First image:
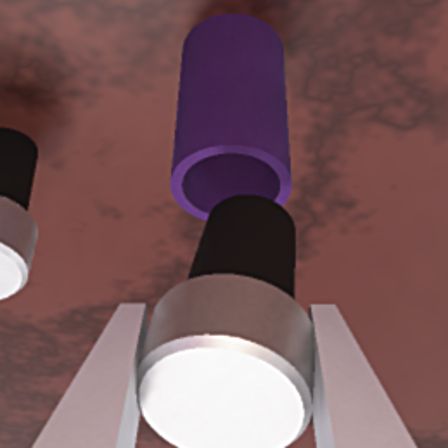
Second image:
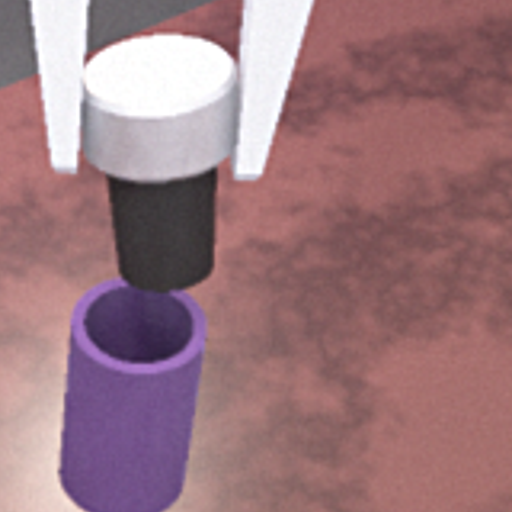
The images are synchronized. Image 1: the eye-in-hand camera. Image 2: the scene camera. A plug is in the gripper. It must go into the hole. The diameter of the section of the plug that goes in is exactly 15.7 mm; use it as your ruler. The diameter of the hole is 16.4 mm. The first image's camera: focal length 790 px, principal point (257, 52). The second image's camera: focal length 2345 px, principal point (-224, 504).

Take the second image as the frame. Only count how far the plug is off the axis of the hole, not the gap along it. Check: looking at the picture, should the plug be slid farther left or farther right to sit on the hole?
Farther left

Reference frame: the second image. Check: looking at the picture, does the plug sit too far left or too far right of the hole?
Too far right

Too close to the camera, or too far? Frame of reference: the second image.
Too far.

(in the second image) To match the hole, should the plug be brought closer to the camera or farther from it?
Closer

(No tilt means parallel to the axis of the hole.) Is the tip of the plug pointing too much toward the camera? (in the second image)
Yes

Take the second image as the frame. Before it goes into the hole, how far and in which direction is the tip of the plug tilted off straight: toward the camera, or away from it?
11° toward the camera

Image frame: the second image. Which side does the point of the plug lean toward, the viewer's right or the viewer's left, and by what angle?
The viewer's right, 8°
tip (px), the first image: (250, 230)
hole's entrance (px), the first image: (231, 186)
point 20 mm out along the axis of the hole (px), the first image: (229, 292)
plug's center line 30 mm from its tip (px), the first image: (222, 394)
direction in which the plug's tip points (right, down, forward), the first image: [0.11, -0.47, 0.88]
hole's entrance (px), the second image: (138, 324)
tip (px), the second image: (166, 266)
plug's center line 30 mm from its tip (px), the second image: (157, 81)
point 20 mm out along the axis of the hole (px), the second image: (150, 225)
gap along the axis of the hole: 0.0102 m
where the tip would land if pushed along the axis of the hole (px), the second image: (159, 315)
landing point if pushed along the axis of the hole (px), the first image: (250, 179)
